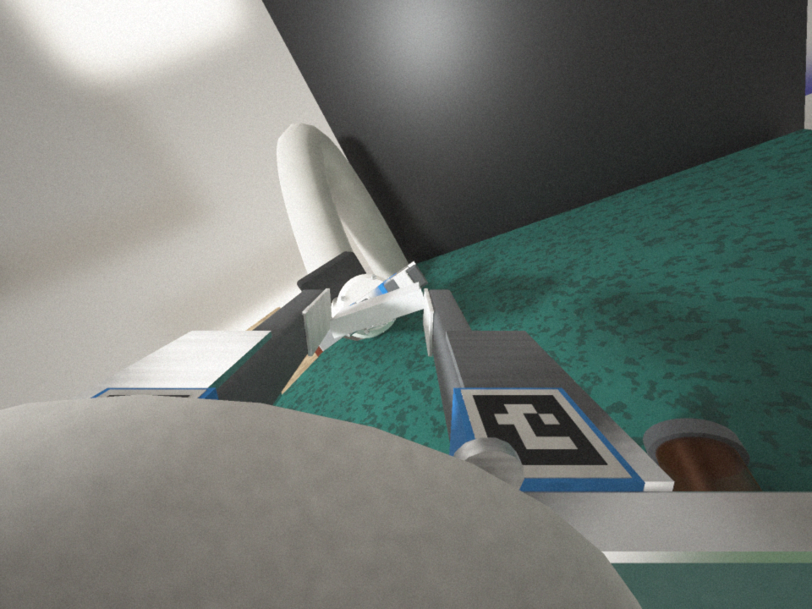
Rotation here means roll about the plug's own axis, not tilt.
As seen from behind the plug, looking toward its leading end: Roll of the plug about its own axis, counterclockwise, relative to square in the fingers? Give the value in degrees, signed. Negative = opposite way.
20
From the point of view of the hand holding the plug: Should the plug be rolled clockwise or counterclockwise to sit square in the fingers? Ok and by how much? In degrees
clockwise, 20°
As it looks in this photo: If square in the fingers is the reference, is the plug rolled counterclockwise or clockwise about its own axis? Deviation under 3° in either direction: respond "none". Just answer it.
counterclockwise
